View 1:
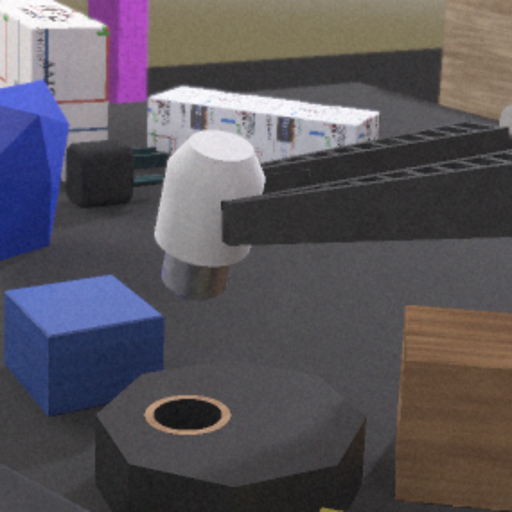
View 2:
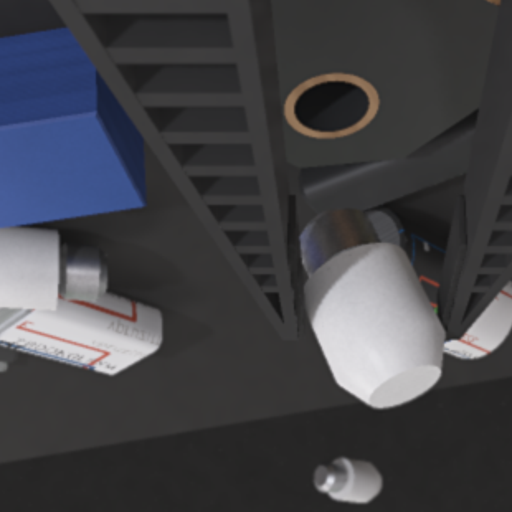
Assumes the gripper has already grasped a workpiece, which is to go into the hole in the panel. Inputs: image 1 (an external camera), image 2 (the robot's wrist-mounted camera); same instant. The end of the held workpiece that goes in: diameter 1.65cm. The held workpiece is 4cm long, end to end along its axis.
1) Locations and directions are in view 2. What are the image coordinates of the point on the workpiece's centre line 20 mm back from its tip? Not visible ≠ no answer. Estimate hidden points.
[365, 303]
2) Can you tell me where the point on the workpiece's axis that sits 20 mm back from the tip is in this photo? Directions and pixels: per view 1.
[206, 218]
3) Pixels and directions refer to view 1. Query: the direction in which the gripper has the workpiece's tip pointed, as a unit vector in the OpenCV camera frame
[-0.21, 0.90, 0.39]
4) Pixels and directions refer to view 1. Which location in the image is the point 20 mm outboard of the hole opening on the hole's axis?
[190, 338]
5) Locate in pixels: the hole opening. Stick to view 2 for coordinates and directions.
[331, 107]
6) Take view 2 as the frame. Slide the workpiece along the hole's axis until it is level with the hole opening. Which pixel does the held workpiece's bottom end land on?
[313, 103]
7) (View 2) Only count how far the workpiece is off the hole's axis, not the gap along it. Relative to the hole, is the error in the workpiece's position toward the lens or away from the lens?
Toward the lens
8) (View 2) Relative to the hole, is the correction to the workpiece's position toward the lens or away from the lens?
Away from the lens
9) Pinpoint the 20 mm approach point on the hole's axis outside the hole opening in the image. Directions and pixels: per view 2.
[342, 183]
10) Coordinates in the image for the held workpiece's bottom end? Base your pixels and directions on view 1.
[192, 287]
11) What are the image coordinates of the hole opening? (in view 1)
[187, 414]
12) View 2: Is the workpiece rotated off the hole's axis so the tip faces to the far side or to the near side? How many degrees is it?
2 deg to the far side
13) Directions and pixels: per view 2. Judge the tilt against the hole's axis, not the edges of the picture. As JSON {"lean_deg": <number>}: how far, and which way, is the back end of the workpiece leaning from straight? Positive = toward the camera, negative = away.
{"lean_deg": 2}
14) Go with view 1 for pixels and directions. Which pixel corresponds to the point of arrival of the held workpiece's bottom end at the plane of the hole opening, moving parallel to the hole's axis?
[189, 406]
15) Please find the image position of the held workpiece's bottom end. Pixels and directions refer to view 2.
[329, 226]
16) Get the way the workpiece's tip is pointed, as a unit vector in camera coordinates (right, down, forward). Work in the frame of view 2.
[-0.37, -0.86, 0.35]
